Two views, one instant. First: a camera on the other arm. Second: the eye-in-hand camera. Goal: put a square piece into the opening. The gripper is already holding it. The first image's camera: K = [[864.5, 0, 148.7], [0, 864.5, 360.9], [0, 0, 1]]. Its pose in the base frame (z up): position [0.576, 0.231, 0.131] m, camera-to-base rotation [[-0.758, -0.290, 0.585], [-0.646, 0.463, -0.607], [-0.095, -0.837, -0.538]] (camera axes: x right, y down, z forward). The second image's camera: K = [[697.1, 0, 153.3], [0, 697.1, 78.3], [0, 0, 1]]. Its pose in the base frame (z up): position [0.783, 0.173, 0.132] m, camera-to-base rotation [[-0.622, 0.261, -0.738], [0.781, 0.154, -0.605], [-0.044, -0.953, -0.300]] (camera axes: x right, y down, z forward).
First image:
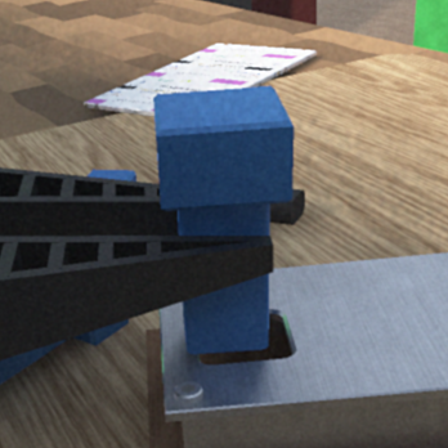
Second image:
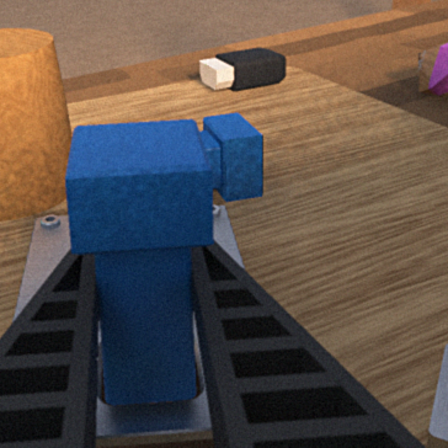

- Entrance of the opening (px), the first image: [242, 335]
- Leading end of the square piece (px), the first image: [224, 332]
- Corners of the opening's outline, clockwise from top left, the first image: [194, 317], [281, 309], [295, 355], [200, 364]
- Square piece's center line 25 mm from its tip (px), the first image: [222, 237]
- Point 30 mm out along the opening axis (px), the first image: [237, 221]
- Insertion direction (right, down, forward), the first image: [0.09, 0.84, 0.54]
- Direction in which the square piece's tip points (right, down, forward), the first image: [0.07, 0.84, 0.54]
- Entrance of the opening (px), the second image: [149, 365]
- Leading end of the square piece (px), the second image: [149, 373]
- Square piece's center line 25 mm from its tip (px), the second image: [143, 273]
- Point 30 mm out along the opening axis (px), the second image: [142, 249]
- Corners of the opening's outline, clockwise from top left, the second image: [102, 337], [191, 330], [202, 396], [100, 404]
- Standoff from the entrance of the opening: 1.4 mm
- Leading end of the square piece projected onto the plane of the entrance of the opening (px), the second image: [149, 378]
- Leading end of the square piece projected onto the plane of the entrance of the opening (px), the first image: [224, 337]
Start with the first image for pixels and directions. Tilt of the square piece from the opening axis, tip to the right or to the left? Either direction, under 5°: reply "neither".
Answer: neither
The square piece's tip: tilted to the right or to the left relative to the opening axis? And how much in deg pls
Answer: 2° left
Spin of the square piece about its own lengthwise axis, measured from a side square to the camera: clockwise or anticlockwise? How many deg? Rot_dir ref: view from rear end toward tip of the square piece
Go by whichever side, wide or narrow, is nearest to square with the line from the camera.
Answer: 5° anticlockwise
